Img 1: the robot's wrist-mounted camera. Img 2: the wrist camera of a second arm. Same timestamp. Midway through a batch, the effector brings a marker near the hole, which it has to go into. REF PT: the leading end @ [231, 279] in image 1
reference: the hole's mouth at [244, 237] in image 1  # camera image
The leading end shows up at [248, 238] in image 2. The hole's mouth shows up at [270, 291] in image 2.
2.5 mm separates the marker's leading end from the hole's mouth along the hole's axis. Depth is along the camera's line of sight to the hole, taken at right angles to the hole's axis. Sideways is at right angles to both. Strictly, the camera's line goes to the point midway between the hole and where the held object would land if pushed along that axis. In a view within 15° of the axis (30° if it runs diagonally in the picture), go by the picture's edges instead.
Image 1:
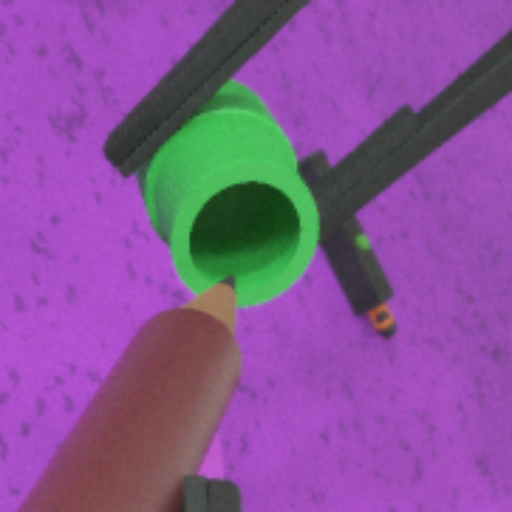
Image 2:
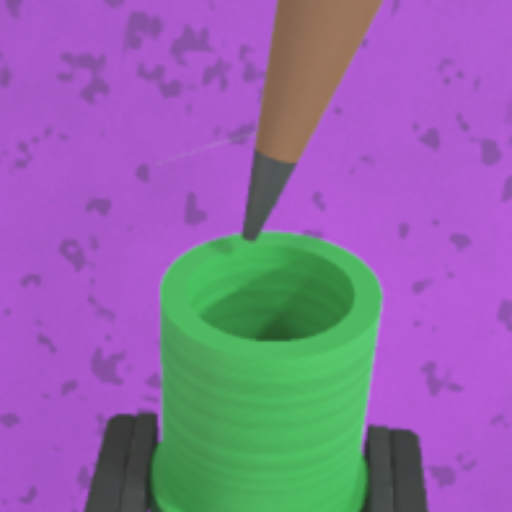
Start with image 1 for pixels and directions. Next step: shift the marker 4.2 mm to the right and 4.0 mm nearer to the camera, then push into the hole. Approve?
Not yet. Tilt the marker's rear end 15° to the right and 11° further from the camera, pivoting on its leading end. Then make that move, and slide it straight in.
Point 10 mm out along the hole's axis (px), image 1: [255, 261]
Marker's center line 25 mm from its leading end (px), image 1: [198, 338]
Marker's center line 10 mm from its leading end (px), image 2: [281, 139]
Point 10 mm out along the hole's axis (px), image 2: [276, 198]
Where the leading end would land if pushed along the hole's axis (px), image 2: [247, 260]
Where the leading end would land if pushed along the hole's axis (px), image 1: [228, 273]

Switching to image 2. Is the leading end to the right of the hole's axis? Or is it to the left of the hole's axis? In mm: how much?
2.5 mm left

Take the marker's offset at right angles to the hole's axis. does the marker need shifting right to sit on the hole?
yes

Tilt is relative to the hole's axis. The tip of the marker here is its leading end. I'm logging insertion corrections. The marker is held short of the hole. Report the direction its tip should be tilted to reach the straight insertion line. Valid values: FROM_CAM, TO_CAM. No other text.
FROM_CAM

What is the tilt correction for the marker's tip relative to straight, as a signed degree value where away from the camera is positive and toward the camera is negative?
+12°
